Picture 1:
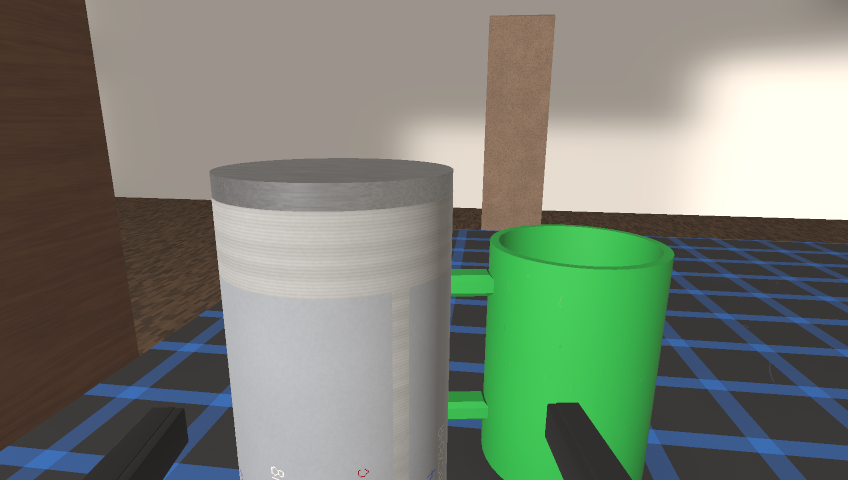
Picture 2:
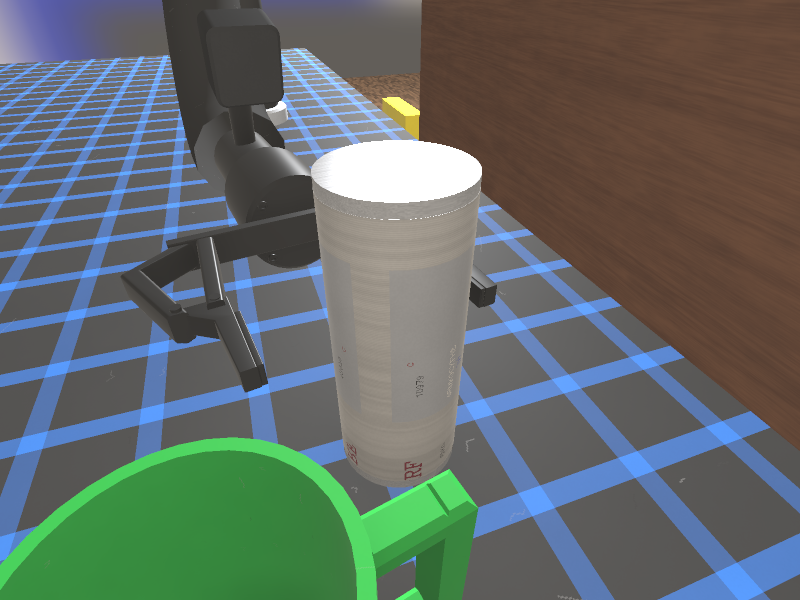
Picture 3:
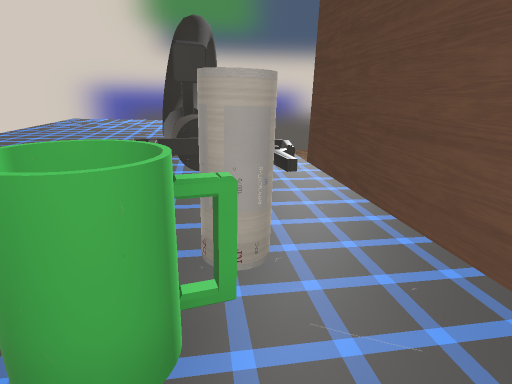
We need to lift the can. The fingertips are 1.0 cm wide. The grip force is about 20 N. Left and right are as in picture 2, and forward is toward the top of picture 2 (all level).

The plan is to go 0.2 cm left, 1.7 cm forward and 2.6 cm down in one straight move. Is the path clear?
Yes.
